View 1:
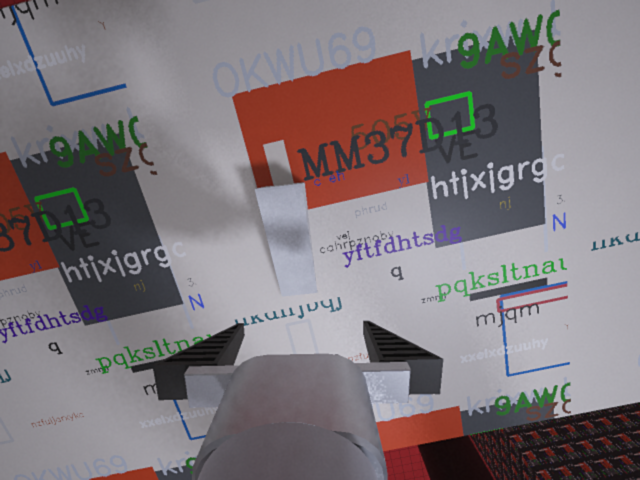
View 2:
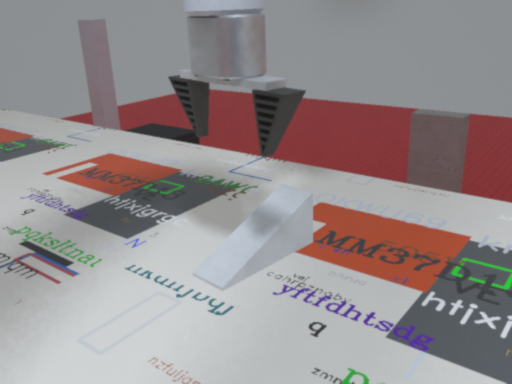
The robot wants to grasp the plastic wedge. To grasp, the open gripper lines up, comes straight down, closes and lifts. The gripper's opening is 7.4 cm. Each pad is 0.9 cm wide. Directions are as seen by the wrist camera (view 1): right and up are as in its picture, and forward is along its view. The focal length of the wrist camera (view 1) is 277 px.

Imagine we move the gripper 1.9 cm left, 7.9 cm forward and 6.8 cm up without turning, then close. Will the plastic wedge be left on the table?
No.
